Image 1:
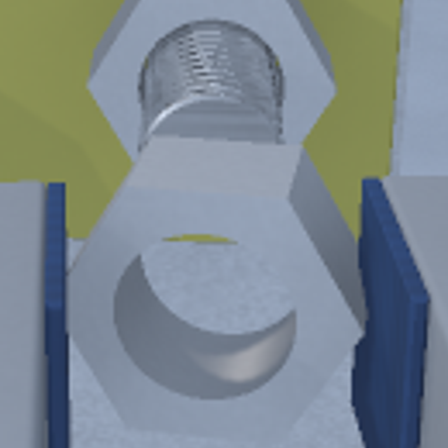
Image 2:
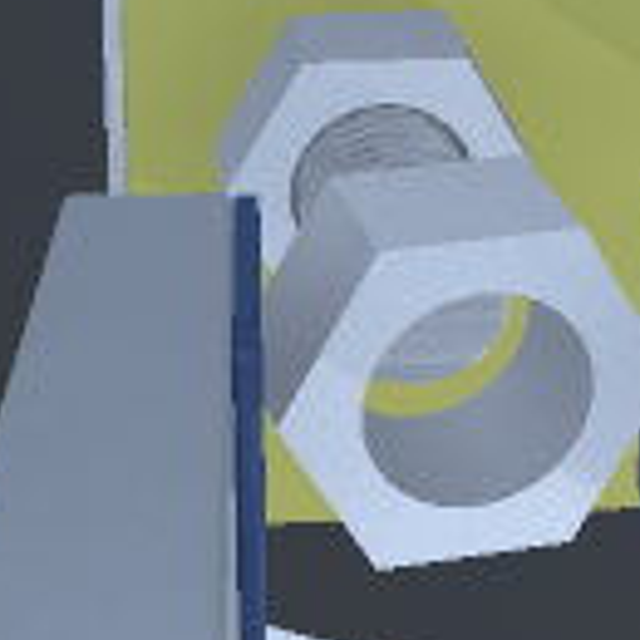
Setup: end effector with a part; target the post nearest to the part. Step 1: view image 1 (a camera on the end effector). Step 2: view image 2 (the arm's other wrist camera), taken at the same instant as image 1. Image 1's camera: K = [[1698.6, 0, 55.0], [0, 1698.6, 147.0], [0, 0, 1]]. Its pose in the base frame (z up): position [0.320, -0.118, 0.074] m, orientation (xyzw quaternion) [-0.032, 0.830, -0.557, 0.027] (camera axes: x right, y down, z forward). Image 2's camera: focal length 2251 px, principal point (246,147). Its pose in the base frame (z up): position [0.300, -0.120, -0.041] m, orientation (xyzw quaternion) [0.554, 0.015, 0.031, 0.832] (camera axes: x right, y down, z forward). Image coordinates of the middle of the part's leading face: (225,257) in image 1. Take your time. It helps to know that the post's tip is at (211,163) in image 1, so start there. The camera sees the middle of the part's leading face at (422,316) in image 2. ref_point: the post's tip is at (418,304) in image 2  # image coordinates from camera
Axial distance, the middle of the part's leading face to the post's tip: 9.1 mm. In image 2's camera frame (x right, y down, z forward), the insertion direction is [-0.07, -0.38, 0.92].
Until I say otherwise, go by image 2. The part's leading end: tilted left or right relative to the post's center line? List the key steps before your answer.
Leading end at (422,316)
10 mm back along its center line: (477,400)
If it were straight, that would be at (448,401)
The difference has a component of 28.0 px right
At about 18.81 px/mm, that's 28.0 / 18.81 = 1.5 mm
Its tail end leans asin(1.5 / 10) = 9° that way, so its leading end points left
Final answer: left

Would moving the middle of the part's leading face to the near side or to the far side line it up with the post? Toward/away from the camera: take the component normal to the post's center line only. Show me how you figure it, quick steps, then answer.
Image 2: leading end at (422,316), post at (418,304)
Image 1: leading end at (225,257), post at (211,163)
Let g be the gap along the axis, d the offset away from image 2's camera, and s the offset to the right in image 2
s ≈ 0.0 mm
In image 2 it looks 0.7 mm out along the axis: 0.47 g + 0.88 d = 0.7
In image 1 it looks 7.1 mm out along the axis: 0.39 g - 0.89 d + 0.24 s = 7.1
Solving: g = 9.0 mm, d = -4.0 mm
Final answer: far side
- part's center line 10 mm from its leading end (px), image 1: (204,317)
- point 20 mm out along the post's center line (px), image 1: (212,275)
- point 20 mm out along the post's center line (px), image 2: (470,471)
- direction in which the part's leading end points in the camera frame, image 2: [-0.22, -0.38, 0.90]
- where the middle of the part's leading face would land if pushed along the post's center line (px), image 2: (401,248)
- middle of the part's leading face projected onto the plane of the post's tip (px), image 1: (224,207)
